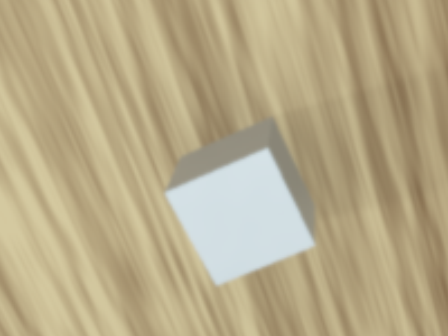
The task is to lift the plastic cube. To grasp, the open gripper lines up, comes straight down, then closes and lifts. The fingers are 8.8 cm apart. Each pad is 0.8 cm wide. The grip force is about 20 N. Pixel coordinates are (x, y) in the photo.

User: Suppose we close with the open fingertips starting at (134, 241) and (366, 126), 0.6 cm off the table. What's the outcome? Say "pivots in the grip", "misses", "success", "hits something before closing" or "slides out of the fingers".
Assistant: success
